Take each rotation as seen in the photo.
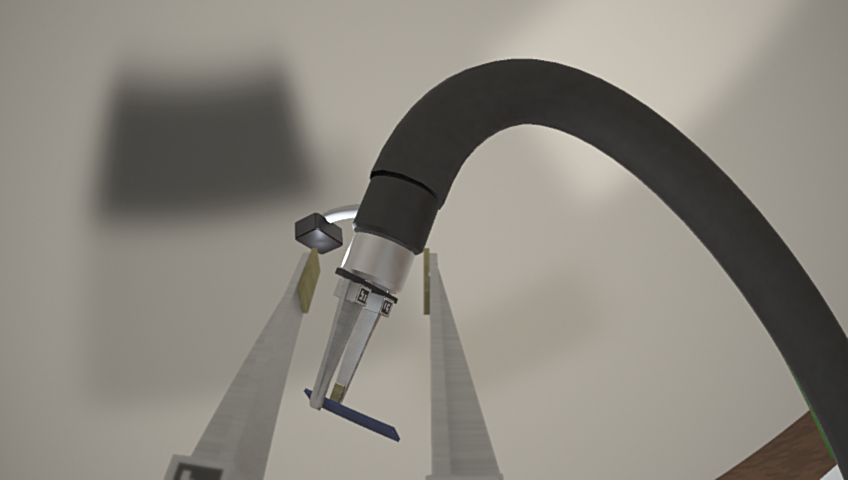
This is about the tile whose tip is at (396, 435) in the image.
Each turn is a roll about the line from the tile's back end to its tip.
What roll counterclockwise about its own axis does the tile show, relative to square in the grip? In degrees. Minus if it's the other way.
-29
